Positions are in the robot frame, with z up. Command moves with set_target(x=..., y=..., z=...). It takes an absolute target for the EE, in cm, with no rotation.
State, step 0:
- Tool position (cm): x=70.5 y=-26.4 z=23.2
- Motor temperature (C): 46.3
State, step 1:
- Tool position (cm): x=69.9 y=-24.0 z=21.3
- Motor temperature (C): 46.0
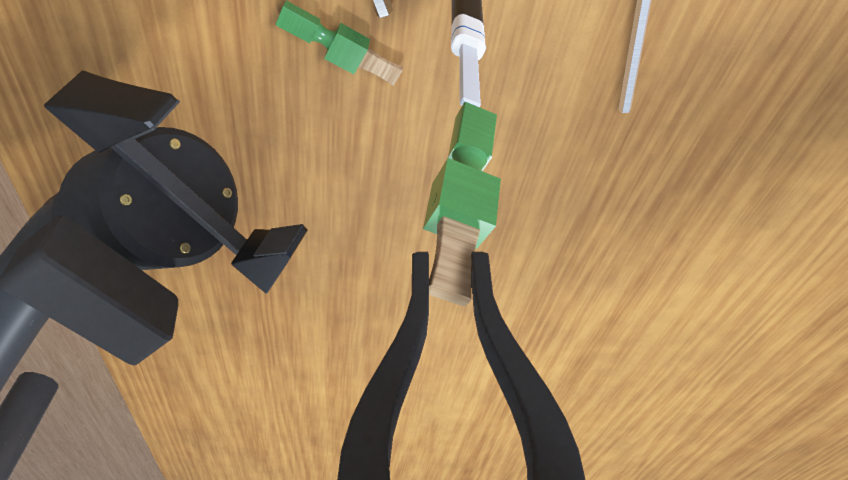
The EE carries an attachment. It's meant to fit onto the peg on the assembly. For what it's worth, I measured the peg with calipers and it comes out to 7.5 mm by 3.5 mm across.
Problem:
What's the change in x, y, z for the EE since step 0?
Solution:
x=-0.6 y=2.4 z=-1.9
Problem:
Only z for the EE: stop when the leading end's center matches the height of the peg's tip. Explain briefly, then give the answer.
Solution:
Now at x=69.9 y=-24.0 z=21.3
Move by x=0.0 y=0.0 z=-0.6
x: 69.9 + 0.0 = 69.9
y: -24.0 + 0.0 = -24.0
z: 21.3 - 0.6 = 20.7
So: set_target(x=69.9, y=-24.0, z=20.7)
